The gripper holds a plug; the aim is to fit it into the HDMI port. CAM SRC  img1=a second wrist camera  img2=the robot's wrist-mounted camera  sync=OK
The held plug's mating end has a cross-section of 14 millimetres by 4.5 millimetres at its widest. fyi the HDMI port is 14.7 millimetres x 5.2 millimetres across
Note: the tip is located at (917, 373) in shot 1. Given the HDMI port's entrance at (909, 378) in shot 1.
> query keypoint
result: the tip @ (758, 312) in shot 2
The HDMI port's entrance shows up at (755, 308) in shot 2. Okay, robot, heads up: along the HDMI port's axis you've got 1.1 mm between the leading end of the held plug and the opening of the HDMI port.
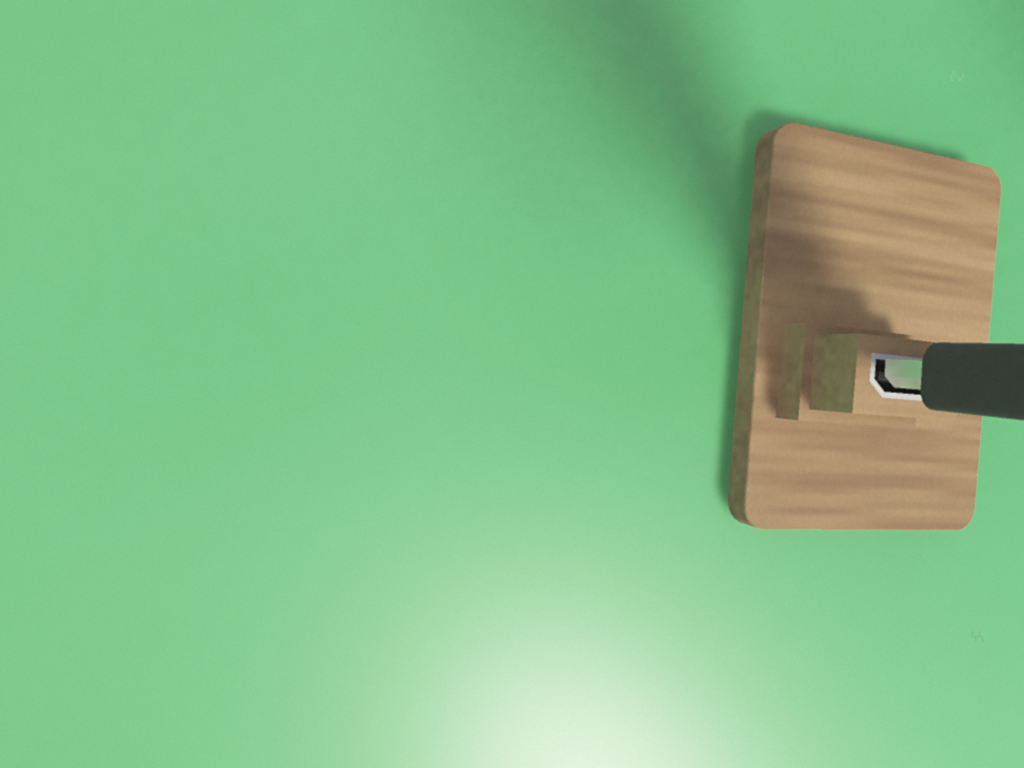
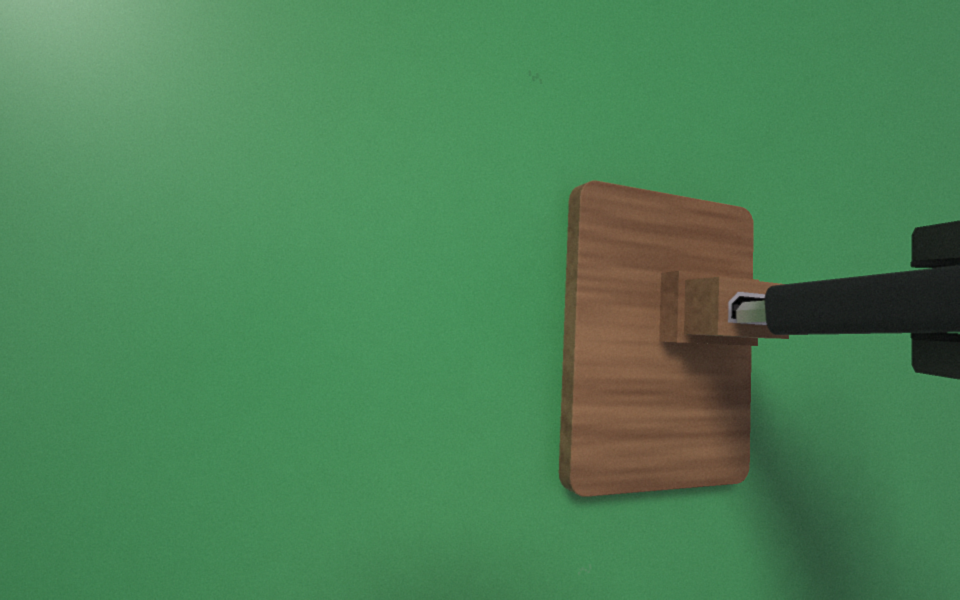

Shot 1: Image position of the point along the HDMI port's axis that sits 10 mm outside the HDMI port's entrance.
(962, 379)
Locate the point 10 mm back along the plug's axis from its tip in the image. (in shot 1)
(971, 376)
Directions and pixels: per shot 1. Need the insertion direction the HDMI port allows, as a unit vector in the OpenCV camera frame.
[-0.34, -0.04, 0.94]
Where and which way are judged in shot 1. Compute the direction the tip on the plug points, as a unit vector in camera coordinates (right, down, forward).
[-0.33, -0.07, 0.94]
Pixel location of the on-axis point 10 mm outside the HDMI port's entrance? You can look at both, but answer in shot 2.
(796, 307)
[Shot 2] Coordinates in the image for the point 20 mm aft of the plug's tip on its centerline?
(848, 306)
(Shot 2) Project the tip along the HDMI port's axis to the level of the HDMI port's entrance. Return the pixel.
(753, 312)
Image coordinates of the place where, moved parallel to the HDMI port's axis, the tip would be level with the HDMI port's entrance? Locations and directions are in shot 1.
(911, 373)
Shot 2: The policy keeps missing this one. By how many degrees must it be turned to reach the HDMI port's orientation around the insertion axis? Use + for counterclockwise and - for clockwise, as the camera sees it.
-3.8°
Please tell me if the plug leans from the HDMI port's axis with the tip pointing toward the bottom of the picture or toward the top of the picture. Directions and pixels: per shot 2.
Down
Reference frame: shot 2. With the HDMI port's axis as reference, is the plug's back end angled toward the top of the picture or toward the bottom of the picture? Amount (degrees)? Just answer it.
2.1 deg up
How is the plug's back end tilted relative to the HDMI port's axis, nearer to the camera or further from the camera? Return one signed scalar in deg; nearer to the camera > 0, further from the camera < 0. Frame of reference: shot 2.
-0.1
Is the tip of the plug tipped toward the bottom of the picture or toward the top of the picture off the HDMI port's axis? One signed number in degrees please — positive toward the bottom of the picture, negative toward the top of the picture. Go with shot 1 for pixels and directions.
-2.1
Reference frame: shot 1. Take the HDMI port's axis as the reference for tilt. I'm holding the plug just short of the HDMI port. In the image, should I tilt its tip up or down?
Down
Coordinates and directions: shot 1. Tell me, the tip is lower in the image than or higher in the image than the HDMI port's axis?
Higher
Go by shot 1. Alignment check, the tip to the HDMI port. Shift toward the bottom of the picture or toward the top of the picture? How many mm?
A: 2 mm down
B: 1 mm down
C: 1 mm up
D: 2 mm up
B
